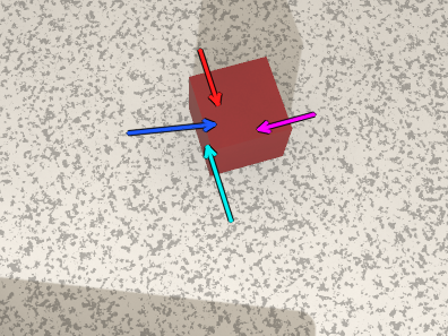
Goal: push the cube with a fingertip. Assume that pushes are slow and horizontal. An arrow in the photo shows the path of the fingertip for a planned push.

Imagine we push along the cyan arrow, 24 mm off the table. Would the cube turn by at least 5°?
Yes.
